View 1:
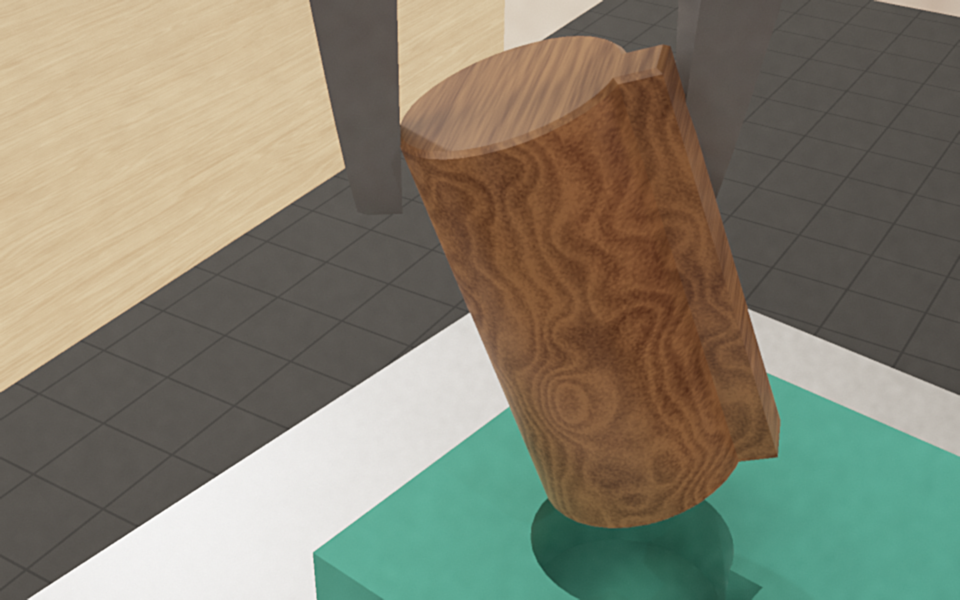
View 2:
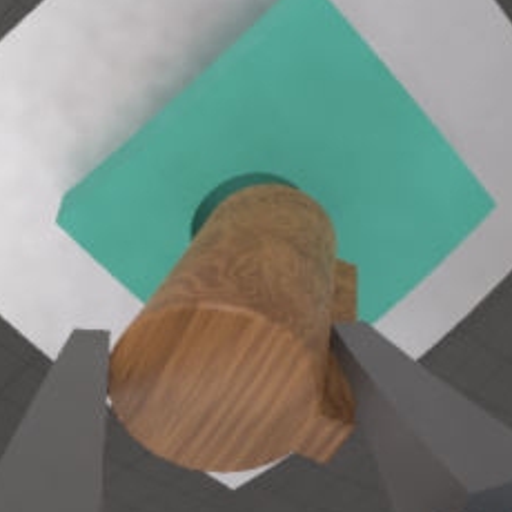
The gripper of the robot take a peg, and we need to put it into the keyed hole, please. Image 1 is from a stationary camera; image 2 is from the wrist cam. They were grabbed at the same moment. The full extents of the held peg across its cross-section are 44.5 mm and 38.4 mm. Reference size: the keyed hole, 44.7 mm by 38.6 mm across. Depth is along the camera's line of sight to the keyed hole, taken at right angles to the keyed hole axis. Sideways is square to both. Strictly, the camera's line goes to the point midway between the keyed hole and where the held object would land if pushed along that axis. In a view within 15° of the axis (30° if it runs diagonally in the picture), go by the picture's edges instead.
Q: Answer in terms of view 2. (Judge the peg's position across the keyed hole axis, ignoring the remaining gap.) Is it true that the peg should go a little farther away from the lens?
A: Yes
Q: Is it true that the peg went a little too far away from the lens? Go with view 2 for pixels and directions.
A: No
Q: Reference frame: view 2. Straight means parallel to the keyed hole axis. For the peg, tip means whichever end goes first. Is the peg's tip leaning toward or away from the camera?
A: It's leaning away from the camera.
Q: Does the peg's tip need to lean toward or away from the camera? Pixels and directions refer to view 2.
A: It needs to lean toward the camera.
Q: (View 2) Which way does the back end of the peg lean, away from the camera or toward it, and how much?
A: Toward the camera, 13 degrees.
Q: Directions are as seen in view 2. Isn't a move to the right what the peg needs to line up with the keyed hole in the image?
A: No
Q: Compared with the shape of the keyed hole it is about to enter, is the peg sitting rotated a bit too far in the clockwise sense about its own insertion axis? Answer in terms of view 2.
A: No
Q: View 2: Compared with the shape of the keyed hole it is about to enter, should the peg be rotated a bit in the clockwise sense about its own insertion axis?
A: Yes
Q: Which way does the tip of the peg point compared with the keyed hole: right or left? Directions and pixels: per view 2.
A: Right
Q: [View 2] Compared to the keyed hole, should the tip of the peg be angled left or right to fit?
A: Left.
